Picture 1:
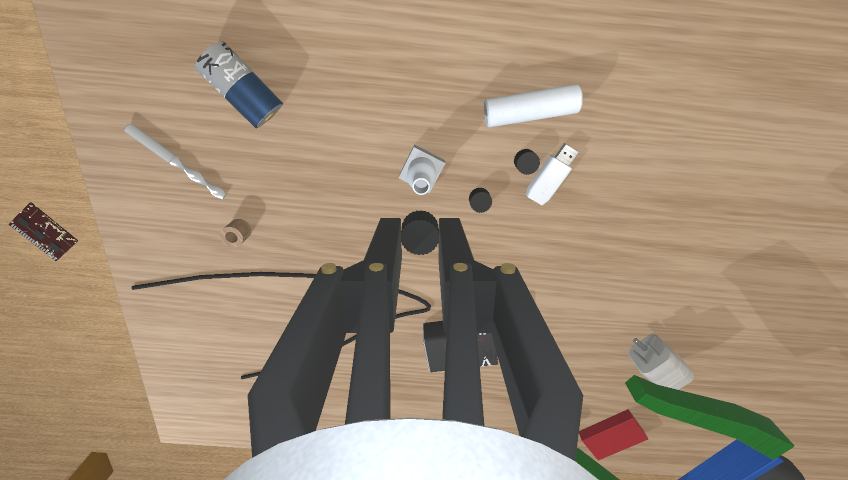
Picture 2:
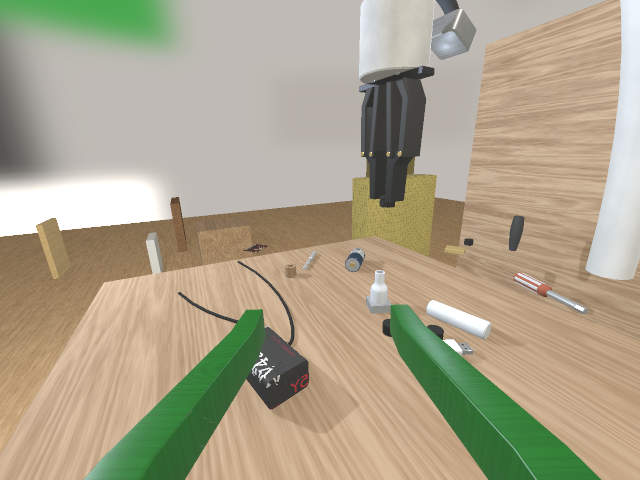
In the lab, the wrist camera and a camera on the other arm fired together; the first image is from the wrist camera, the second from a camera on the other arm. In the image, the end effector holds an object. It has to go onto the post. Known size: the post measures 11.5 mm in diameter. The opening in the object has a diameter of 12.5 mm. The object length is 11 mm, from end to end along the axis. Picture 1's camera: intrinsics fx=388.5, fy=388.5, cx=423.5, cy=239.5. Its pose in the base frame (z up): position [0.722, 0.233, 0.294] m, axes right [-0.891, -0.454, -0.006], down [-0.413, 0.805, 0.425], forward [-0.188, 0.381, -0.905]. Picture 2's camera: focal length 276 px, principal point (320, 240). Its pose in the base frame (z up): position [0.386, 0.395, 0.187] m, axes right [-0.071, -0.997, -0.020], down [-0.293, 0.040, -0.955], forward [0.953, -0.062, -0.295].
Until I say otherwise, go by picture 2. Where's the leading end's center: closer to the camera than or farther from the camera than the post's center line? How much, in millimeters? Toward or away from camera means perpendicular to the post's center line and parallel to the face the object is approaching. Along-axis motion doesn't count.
3.4 mm farther

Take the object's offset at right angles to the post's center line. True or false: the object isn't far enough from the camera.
False

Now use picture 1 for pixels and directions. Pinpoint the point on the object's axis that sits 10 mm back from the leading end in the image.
(419, 236)

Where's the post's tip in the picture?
(421, 186)

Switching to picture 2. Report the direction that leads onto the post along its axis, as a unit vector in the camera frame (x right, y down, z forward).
[0.02, 0.96, 0.30]

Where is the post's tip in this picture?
(380, 271)

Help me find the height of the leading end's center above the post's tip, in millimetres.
80.2

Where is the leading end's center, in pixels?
(387, 206)

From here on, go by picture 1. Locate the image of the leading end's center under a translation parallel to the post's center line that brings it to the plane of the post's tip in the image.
(422, 178)

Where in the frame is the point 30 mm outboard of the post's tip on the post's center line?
(420, 202)

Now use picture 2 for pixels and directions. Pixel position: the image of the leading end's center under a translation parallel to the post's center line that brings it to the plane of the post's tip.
(383, 271)

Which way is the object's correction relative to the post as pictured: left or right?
Left

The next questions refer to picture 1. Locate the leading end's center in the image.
(420, 227)
